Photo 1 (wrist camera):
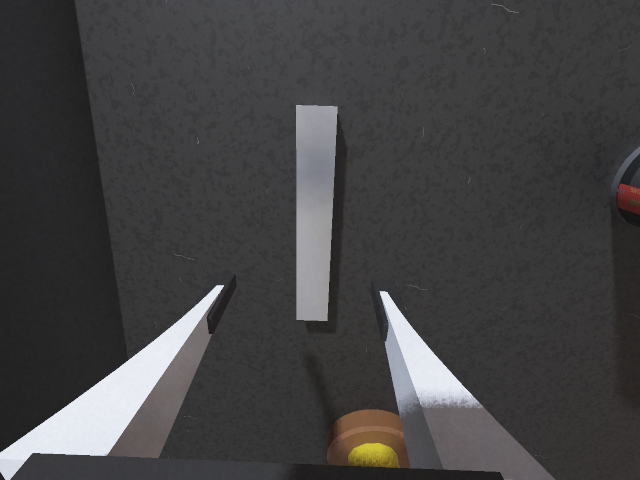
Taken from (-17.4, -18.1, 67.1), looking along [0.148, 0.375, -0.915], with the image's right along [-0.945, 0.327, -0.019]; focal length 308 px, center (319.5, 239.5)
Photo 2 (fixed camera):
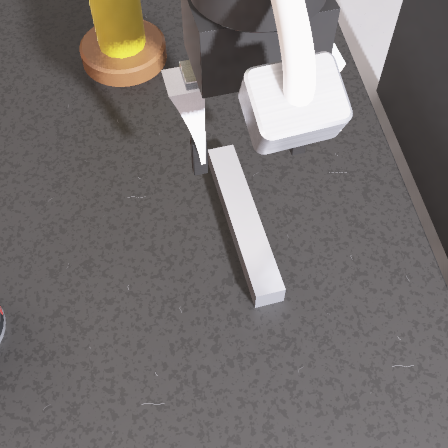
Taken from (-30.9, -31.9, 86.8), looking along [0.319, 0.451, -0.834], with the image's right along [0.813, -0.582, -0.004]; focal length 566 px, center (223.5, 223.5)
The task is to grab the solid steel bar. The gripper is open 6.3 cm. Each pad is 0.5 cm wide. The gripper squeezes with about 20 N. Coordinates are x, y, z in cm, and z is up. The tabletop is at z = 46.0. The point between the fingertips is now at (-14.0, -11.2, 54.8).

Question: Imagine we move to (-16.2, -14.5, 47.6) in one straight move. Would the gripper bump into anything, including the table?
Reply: No

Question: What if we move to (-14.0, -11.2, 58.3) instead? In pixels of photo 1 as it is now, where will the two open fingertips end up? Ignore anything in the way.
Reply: (210, 330) and (383, 337)

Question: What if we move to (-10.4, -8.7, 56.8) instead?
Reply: (175, 370) and (314, 375)

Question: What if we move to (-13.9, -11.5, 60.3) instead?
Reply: (180, 367) and (389, 376)

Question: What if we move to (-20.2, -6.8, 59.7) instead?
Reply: (413, 408) and (596, 416)
